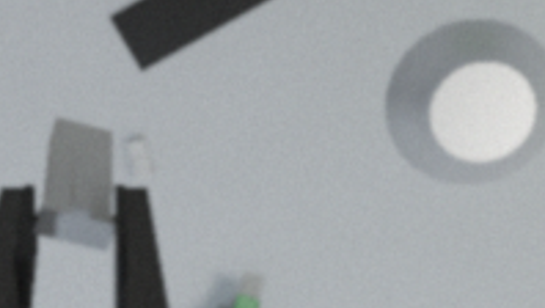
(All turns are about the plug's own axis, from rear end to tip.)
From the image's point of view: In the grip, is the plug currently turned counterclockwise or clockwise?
Clockwise
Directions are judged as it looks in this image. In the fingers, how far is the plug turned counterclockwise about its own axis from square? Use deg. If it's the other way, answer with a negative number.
-18
